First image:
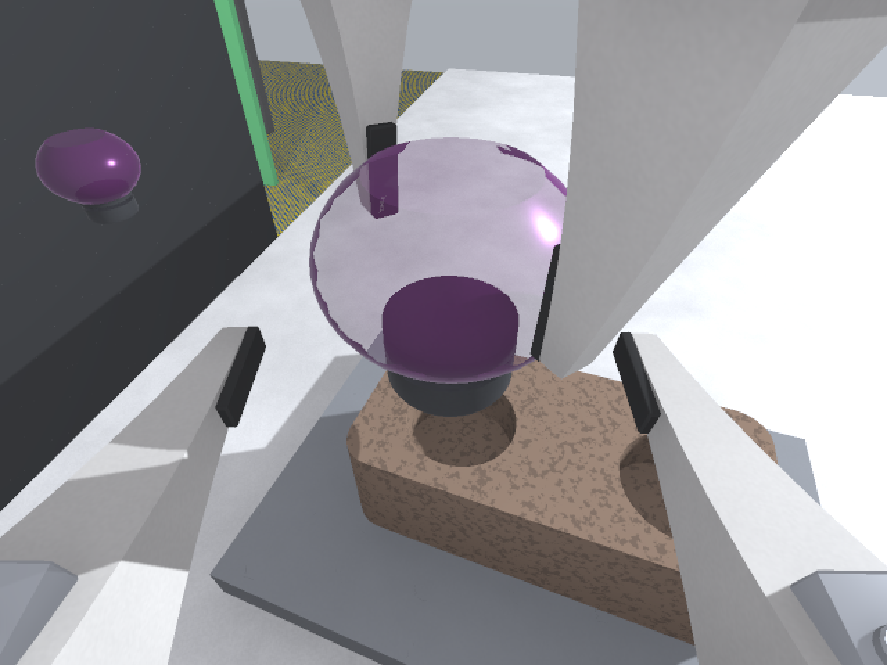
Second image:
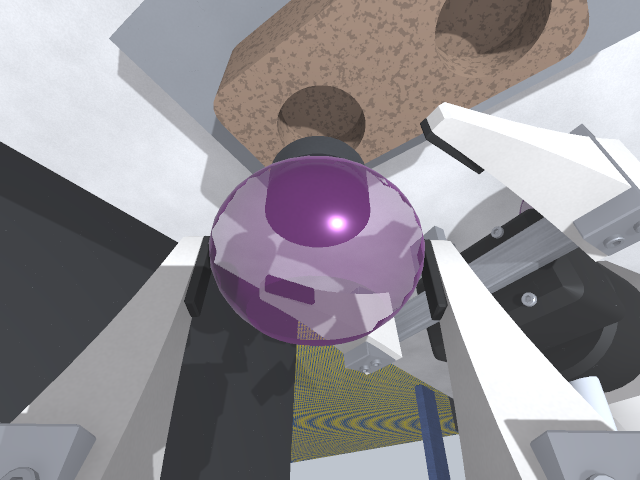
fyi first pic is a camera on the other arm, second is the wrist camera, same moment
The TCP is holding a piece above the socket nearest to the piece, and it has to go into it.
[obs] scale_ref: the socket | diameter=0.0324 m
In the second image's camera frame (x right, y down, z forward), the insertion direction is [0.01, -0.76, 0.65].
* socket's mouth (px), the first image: (460, 418)
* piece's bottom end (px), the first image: (449, 370)
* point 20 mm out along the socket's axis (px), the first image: (462, 371)
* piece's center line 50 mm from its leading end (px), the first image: (452, 187)
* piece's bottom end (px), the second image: (318, 174)
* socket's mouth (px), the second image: (321, 127)
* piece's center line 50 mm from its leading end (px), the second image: (316, 304)
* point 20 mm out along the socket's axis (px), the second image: (320, 161)
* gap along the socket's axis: 22 mm
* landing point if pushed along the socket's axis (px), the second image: (318, 136)
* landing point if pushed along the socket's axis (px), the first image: (448, 422)
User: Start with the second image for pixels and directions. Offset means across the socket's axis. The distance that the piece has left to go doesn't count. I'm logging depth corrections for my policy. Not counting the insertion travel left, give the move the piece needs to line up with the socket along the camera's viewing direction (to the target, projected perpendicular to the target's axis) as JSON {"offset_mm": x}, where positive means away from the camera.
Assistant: {"offset_mm": -4}
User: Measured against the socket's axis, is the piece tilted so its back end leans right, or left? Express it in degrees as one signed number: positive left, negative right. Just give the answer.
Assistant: 0
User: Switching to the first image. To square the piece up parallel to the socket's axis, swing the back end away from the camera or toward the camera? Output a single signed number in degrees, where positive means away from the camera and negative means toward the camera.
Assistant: 0
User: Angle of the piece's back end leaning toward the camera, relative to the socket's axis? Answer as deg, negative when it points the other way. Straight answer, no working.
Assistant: 0
